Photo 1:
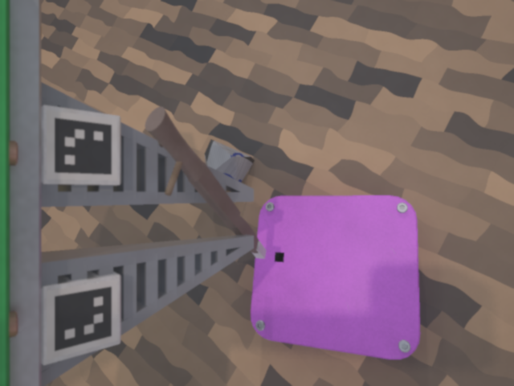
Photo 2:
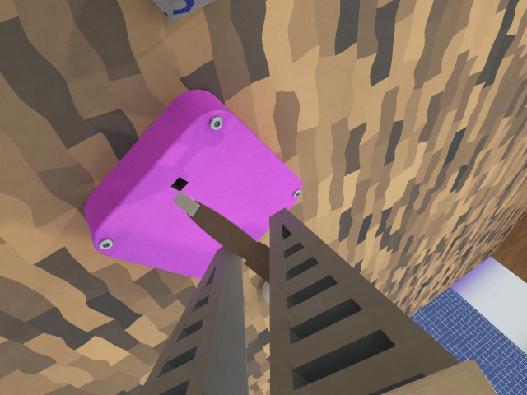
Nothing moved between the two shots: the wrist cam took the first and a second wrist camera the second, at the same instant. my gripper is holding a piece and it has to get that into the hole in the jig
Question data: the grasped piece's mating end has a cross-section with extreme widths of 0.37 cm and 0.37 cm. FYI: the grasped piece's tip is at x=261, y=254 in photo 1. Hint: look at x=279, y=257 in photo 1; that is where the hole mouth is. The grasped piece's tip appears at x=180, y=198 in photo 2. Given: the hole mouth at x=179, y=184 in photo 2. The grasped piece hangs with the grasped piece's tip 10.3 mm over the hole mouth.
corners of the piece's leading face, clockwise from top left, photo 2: x=179, y=190, x=188, y=195, x=181, y=206, x=172, y=201
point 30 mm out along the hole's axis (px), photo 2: x=219, y=249
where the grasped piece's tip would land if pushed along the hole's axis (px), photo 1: x=269, y=256
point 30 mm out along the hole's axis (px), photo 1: x=255, y=249
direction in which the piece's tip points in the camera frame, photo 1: [0.30, 0.51, 0.80]

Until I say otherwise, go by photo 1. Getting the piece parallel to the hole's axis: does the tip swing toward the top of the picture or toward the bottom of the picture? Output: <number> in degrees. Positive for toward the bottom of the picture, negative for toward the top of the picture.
-15.7

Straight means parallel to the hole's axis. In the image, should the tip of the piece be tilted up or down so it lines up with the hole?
up

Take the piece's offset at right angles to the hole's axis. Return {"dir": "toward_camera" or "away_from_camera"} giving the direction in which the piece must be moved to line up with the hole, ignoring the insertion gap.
{"dir": "toward_camera"}

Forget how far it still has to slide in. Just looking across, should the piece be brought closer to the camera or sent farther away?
closer
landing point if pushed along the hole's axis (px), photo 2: x=168, y=178
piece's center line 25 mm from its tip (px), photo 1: x=241, y=229

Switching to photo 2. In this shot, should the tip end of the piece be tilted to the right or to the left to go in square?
It should be tilted to the right.

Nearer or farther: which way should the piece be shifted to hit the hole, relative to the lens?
Farther

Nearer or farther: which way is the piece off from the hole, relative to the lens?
Nearer
